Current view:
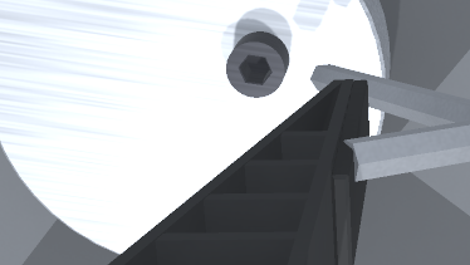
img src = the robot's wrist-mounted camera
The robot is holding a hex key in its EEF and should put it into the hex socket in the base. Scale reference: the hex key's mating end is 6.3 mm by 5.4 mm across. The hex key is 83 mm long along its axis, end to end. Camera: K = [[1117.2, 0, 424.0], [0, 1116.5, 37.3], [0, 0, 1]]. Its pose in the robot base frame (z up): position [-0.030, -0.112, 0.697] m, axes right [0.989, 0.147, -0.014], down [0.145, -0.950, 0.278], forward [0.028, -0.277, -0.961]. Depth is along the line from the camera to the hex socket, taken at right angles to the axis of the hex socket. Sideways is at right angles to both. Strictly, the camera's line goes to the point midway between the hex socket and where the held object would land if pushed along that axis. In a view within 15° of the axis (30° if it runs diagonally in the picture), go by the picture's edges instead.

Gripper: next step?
Tilt the hex key's back end 21° left and 22° to the far side, pivoting on its tip. Turn it 10° clockwise, as seen from its back end. Shift the hex key 1.43 cm left and 0.84 cm to the far side. Then push it straight in.
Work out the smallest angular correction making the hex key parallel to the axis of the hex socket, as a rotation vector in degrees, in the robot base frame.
[14, -26, 0]
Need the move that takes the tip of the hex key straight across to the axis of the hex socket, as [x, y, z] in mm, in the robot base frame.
[-16.0, -4.3, 0.0]
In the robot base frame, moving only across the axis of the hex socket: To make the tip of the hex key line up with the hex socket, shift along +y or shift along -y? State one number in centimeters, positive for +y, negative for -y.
-0.43
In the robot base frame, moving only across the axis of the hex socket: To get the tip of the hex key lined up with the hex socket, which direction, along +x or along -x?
-x
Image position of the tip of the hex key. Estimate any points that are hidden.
(322, 77)
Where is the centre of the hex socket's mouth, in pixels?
(255, 70)
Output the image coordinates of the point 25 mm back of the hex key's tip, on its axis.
(370, 90)
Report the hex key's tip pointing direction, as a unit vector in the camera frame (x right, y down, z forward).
[-0.45, -0.07, 0.89]
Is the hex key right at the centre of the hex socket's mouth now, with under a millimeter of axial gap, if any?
No
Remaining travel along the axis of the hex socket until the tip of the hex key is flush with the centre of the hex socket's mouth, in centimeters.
1.09 cm
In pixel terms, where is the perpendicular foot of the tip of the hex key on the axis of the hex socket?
(247, 85)
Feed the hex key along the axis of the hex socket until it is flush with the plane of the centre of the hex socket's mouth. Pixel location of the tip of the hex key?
(327, 62)
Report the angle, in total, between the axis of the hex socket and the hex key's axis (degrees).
30
